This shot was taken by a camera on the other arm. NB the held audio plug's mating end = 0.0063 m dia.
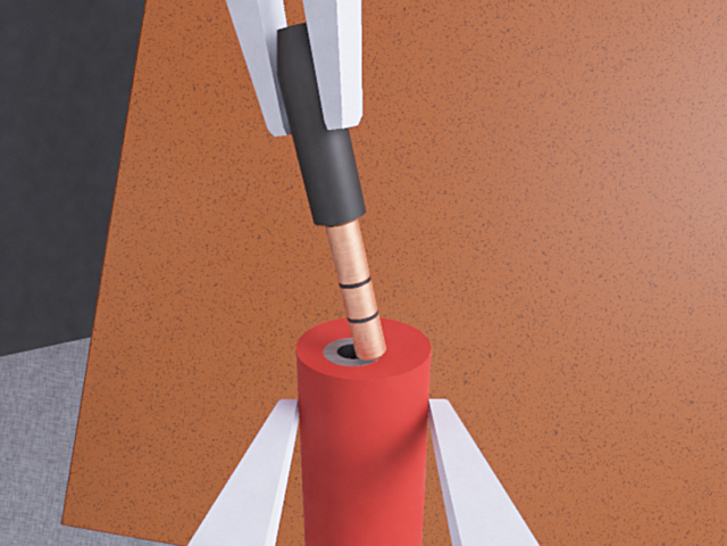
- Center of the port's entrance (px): [353, 351]
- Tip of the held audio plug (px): [371, 355]
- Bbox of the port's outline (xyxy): [336, 343, 369, 359]
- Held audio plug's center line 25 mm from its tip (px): [345, 241]
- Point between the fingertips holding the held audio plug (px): [314, 130]
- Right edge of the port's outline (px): [369, 351]
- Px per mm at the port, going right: 4.7
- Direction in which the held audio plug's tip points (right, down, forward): [0.21, 0.91, 0.35]
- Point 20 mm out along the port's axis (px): [352, 261]
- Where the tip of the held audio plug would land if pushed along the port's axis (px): [371, 357]

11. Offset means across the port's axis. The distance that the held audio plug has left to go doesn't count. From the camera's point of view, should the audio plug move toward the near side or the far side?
Toward the far side.

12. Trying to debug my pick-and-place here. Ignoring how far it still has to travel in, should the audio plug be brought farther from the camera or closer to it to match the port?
Farther

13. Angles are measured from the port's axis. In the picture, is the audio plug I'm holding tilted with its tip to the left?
No

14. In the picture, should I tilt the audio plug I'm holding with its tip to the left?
Yes

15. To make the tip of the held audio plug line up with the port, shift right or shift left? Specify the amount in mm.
3.9 mm left

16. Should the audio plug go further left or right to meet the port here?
left
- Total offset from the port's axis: 4.7 mm
